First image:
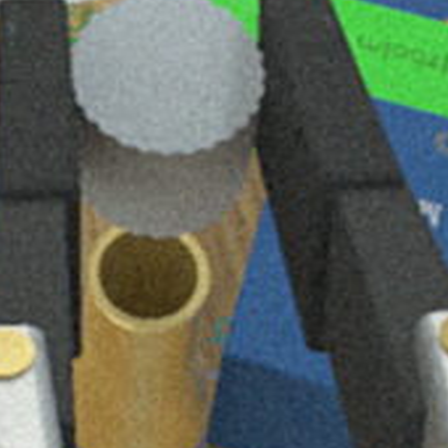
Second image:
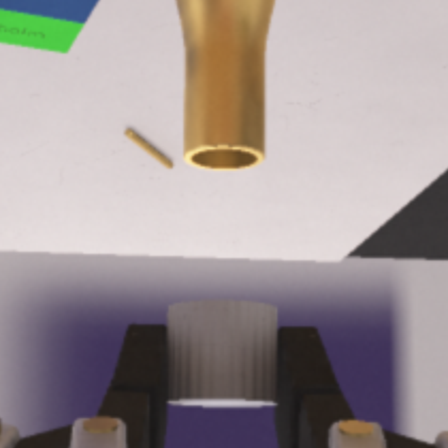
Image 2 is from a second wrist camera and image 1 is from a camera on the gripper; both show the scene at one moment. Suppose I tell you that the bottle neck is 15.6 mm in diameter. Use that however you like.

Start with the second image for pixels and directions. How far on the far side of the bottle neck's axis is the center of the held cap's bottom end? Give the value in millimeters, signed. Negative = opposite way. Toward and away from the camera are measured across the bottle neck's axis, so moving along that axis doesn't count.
0

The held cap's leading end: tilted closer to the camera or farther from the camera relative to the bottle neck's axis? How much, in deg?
0.0°
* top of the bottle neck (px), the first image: (148,272)
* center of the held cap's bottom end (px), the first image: (158,156)
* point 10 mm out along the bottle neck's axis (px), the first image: (151,234)
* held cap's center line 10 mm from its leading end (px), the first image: (163,107)
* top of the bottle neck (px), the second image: (224,159)
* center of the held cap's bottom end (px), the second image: (222,308)
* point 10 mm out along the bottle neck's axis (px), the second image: (223,210)
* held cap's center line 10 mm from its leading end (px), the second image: (222,362)
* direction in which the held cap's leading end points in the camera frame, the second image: [0.01, -0.99, 0.16]
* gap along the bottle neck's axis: 29 mm
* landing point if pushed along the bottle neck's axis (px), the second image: (224,158)
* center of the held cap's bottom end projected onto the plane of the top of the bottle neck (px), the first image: (148,273)
